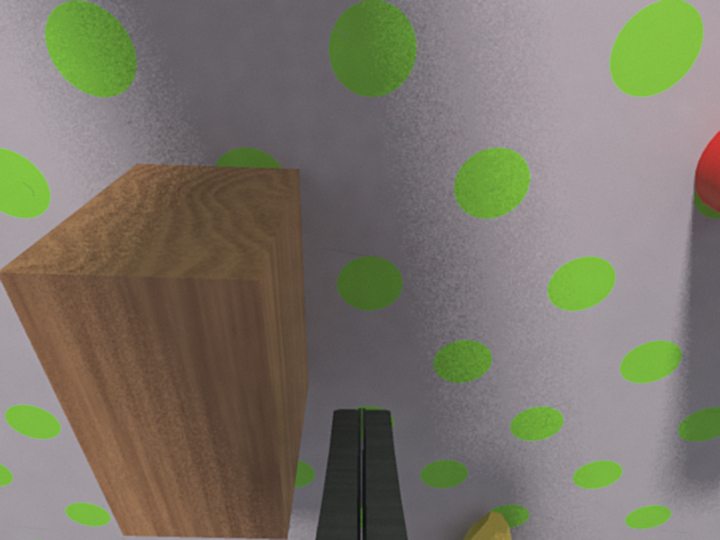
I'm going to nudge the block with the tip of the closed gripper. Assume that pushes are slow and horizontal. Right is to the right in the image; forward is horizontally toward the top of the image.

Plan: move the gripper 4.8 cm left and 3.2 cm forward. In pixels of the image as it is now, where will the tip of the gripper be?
[146, 319]

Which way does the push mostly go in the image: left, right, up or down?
left

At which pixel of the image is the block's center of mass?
[212, 350]

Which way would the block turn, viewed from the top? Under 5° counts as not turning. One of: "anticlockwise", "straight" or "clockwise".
anticlockwise
